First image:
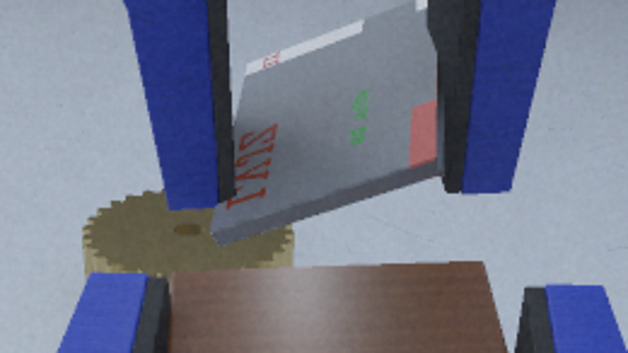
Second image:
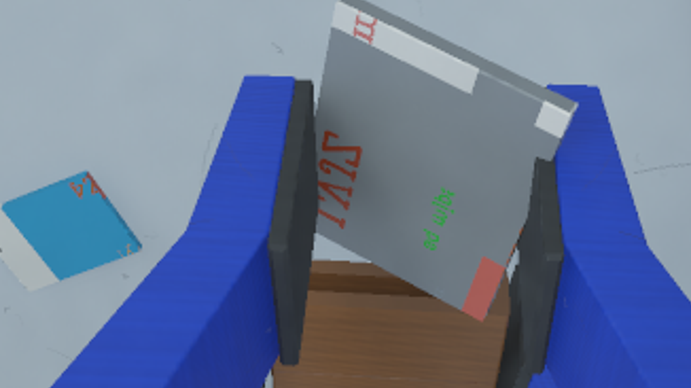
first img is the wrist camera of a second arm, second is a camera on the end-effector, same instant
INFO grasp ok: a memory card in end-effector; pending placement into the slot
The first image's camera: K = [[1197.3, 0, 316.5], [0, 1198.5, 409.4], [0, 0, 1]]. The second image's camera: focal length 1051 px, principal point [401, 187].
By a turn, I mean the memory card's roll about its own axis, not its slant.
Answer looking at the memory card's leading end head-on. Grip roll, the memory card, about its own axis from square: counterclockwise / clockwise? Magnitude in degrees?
Counterclockwise, 25°

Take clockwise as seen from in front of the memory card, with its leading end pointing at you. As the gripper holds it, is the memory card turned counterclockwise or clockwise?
Counterclockwise
